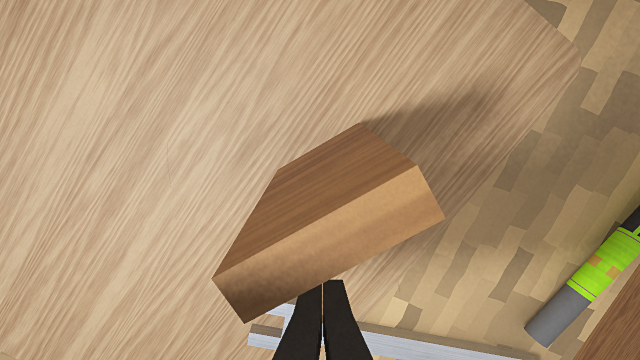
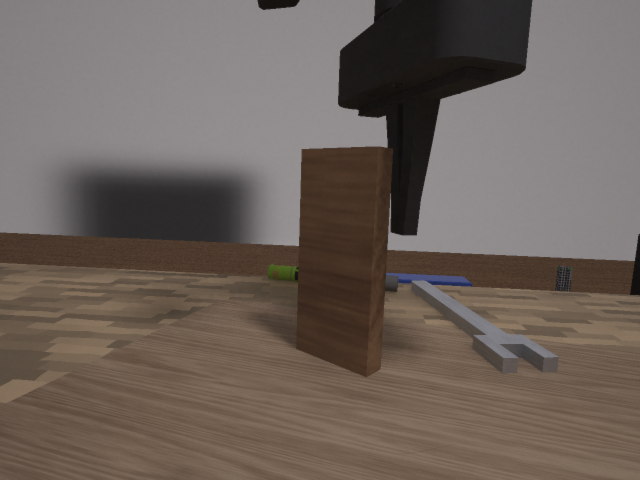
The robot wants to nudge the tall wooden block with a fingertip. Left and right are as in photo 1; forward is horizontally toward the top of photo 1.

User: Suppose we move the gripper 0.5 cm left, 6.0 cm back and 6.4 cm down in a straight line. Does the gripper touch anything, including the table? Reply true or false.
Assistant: false
